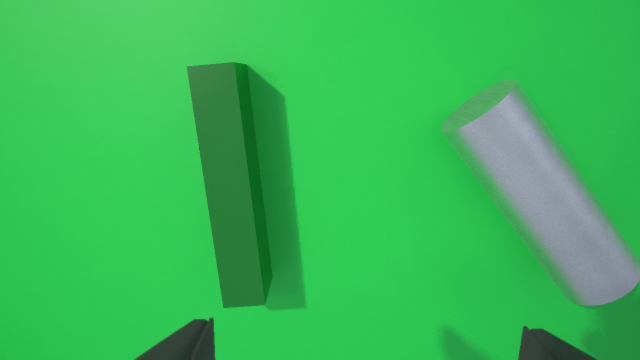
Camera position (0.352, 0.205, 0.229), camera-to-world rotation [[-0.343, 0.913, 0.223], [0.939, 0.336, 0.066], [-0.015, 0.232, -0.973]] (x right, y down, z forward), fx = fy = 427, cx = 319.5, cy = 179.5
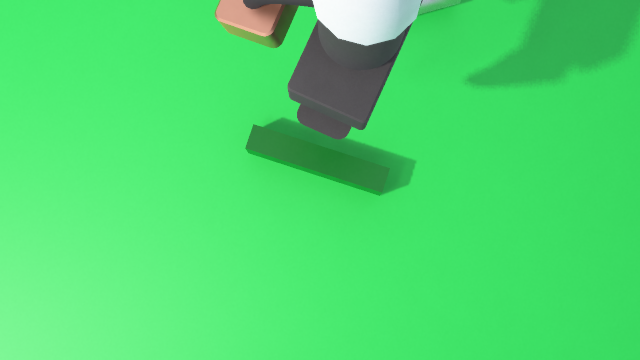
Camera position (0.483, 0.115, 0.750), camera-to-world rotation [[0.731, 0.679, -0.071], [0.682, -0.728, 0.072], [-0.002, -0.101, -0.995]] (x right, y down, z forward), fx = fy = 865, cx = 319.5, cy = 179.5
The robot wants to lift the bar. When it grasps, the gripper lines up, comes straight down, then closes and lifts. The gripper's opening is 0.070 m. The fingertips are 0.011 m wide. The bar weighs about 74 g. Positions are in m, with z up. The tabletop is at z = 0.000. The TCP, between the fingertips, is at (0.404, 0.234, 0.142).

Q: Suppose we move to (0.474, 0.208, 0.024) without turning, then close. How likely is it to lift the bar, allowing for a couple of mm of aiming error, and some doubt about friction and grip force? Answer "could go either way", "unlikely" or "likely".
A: could go either way

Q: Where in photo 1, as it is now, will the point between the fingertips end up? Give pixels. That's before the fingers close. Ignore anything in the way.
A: (251, 302)

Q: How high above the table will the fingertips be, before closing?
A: 0.024 m

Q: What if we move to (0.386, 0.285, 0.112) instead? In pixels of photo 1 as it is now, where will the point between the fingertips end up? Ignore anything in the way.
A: (540, 285)
